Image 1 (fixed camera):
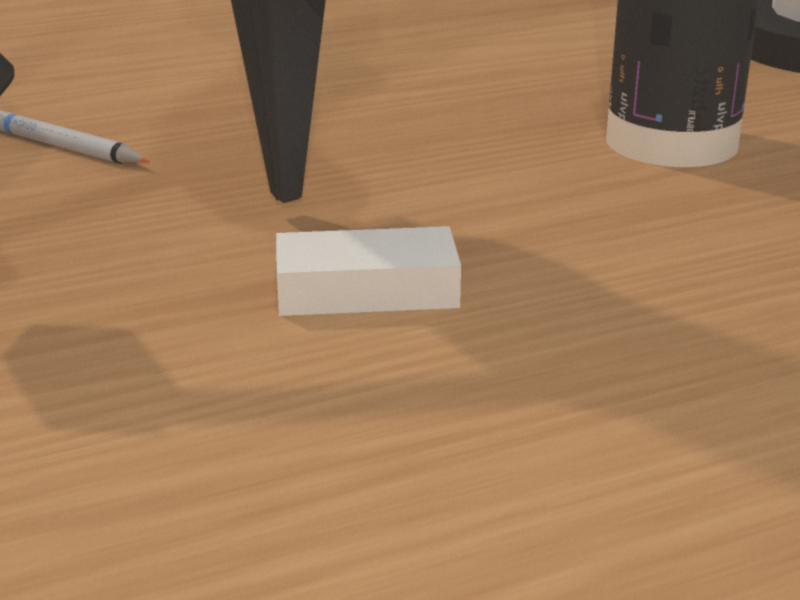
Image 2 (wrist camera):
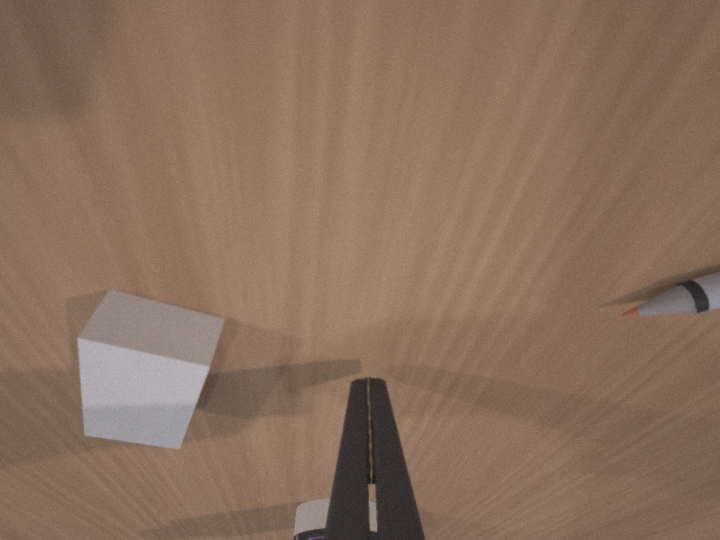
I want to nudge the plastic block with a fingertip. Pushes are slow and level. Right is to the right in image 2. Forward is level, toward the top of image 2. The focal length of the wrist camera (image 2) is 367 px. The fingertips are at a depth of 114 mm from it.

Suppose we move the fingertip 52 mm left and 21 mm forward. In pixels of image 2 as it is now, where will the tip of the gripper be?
[174, 345]

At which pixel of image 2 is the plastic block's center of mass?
[149, 381]

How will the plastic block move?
It slides, and turns counterclockwise by about 25° (seen from above).

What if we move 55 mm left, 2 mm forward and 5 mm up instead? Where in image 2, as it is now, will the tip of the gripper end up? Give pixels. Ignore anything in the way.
[184, 396]

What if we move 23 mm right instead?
[441, 382]
